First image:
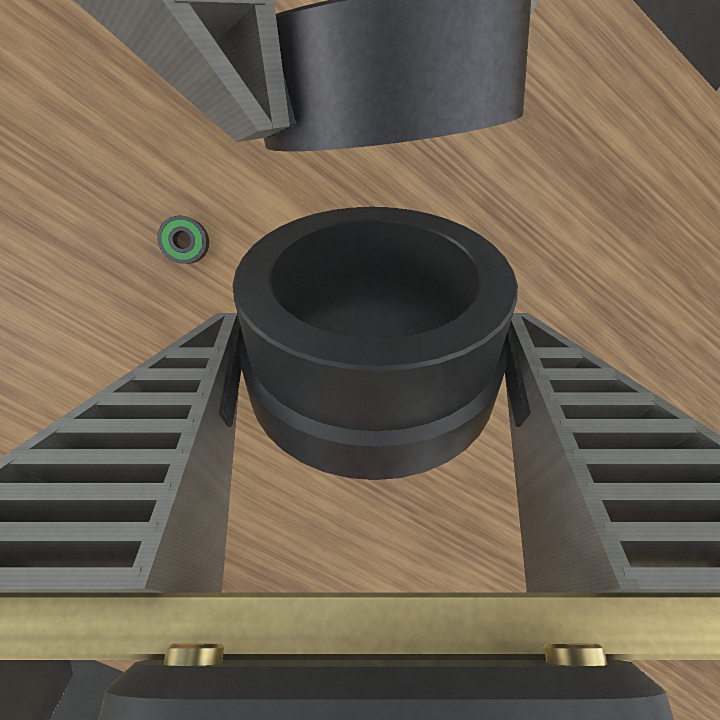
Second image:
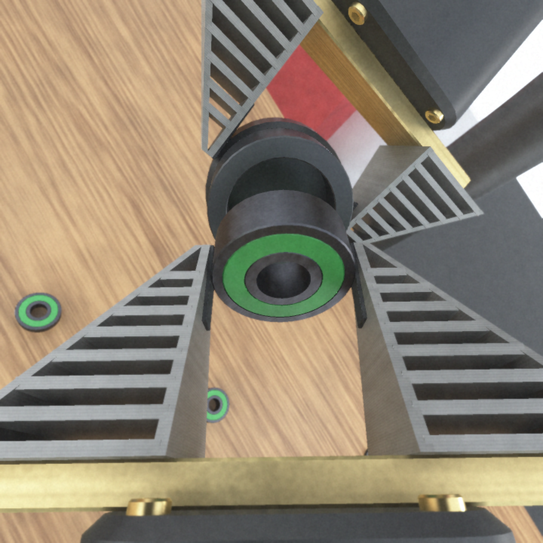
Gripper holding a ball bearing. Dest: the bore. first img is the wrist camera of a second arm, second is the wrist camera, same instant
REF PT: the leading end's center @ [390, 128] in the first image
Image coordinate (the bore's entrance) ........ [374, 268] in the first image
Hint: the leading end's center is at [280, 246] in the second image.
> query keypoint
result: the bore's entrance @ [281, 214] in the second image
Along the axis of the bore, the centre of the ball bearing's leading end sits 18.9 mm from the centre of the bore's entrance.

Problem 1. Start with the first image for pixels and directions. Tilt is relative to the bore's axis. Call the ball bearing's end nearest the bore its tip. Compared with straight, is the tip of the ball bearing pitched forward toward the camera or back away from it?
The tip is pitched forward toward the camera.

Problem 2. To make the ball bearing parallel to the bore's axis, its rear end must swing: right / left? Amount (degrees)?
right, 7 degrees

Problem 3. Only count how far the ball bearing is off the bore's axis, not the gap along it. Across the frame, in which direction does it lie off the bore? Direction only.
right

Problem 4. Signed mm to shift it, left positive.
1.4 mm

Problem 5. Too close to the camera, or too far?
Too far.

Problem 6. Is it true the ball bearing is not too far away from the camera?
No

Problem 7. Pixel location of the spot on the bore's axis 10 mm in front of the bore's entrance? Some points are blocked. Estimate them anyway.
[376, 205]

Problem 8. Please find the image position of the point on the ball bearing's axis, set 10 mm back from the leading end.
[382, 28]

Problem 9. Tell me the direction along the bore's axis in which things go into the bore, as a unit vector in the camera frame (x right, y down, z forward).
[0.00, 0.71, 0.70]

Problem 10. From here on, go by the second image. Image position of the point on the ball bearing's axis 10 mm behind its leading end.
[283, 276]

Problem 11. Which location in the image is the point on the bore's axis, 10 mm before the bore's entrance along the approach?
[285, 228]

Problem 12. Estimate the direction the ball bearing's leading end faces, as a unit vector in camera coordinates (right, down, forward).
[-0.03, -0.72, 0.69]

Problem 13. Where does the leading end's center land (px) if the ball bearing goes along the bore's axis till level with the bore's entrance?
[273, 215]

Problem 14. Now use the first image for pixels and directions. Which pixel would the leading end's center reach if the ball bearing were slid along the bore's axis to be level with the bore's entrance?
[384, 261]

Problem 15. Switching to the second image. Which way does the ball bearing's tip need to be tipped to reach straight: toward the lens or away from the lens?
Away from the lens, by 13°.

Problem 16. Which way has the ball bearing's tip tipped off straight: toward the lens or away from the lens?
Toward the lens, by 13°.
